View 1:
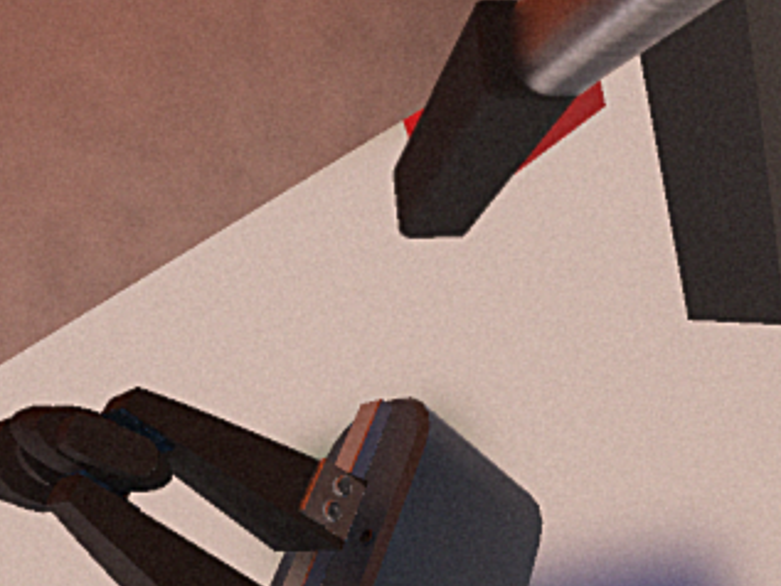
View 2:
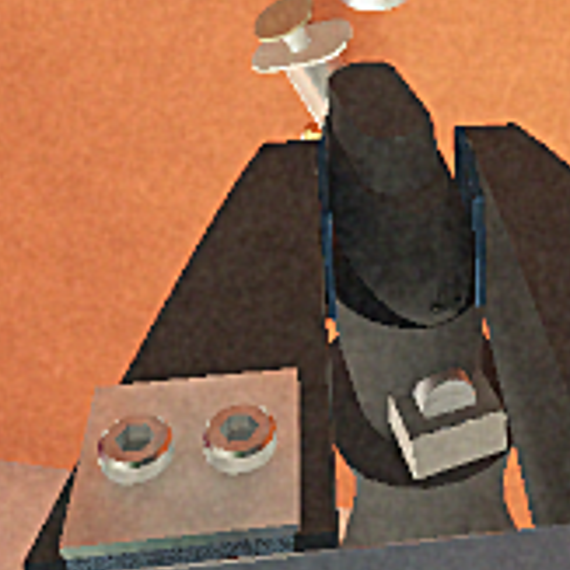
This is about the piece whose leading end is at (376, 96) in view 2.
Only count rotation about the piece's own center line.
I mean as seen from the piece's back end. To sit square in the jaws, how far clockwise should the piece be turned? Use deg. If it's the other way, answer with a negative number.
-12
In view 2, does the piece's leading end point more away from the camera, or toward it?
toward
